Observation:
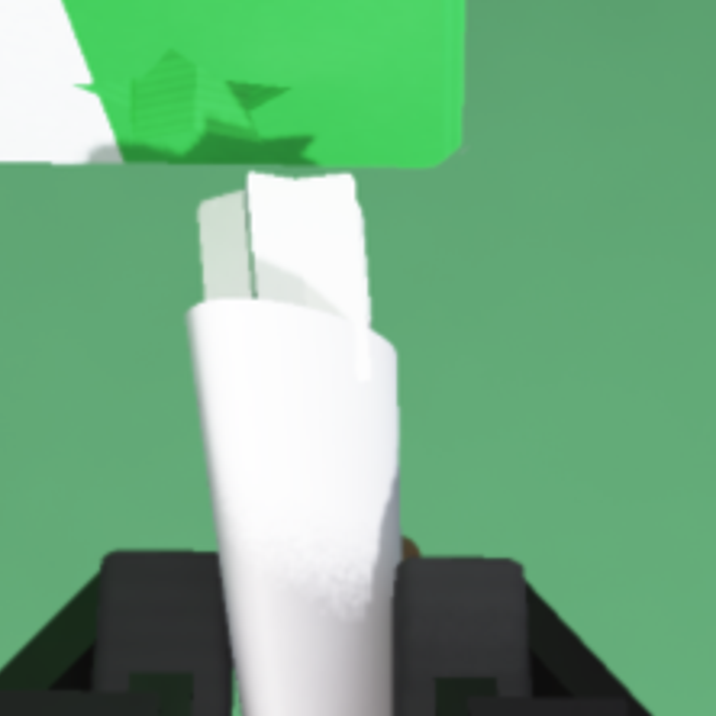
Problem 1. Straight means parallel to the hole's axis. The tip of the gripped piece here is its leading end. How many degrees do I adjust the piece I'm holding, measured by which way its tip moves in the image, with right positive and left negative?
6°
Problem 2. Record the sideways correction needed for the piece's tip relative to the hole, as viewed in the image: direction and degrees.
Right, 6°
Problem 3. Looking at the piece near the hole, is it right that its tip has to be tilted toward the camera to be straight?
No
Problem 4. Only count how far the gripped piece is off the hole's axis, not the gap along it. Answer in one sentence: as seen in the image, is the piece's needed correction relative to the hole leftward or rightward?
Its needed correction is leftward.
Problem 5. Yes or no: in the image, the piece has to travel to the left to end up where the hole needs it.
Yes
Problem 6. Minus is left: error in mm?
5.3 mm
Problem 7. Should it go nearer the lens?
Yes
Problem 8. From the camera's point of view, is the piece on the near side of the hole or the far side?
The far side.
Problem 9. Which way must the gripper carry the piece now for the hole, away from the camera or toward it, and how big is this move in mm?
Toward the camera, 3.0 mm.
